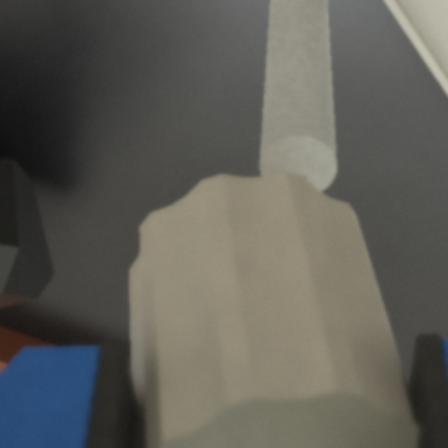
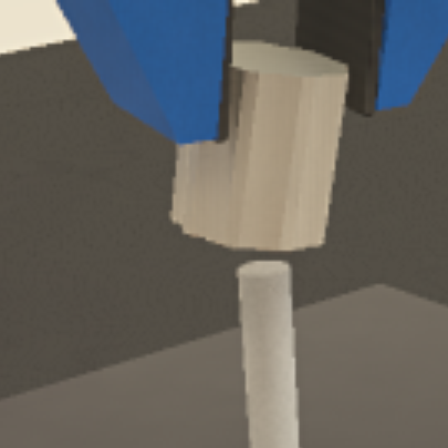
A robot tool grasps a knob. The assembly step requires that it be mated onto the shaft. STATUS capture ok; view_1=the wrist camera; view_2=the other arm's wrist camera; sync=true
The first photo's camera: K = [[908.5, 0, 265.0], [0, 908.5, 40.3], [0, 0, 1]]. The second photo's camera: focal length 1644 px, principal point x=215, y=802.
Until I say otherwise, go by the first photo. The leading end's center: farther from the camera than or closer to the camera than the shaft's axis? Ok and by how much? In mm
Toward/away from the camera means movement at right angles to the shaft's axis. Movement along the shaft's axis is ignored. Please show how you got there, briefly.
The first photo: leading end at x=246, y=254, shaft at x=298, y=167
The second photo: leading end at x=248, y=229, shaft at x=263, y=268
Let g be the gap along the axis, d the offset away from the first photo's camera, and s the offset to the right in the first photo
s ≈ -4.1 mm
In the first photo it looks 7.3 mm out along the axis: 0.61 g + 0.79 d + 0.03 s = 7.3
In the second photo it looks 4.7 mm out along the axis: 0.96 g - 0.25 d + 0.14 s = 4.7
Solving: g = 6.6 mm, d = 4.3 mm
So: farther, 4.3 mm

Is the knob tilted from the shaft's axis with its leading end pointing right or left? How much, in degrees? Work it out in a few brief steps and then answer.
Leading end at x=246, y=254
10 mm back along its center line: x=262, y=354
If it were straight, that would be at x=239, y=347
The difference has a component of 23.2 px right
At about 13.35 px/mm, that's 23.2 / 13.35 = 1.7 mm
Its rear end leans asin(1.7 / 10) = 10° that way, so its leading end points left
So: left, 10°

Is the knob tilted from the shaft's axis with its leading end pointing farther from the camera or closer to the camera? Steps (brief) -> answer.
If it were straight, the knob would be seen about 43° from end-on
It's seen about 48° from end-on
Its rear end leans 48 - 43 = 5° farther from the camera, so its leading end points closer to the camera
So: closer

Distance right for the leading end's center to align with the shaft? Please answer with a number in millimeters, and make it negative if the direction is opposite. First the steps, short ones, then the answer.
Leading end at x=246, y=254, shaft at x=298, y=167
Gap along the axis ≈ 6.7 mm
Pushed straight on, it lands at x=250, y=202
Its miss has a component of 46.4 px left
Scale that way ≈ 11.19 px/mm
Offset = 46.4 / 11.19 = 4.1 mm
So: 4.1

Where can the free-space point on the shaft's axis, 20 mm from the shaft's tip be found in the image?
x=297, y=344

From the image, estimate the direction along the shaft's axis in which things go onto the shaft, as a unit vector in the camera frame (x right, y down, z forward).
[0.03, -0.49, 0.87]

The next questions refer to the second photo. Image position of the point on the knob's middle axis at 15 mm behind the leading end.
x=264, y=102

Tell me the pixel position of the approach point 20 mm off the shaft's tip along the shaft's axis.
x=253, y=105

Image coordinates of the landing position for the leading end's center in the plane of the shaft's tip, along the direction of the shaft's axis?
x=252, y=282

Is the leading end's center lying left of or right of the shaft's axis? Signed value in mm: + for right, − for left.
-1.6
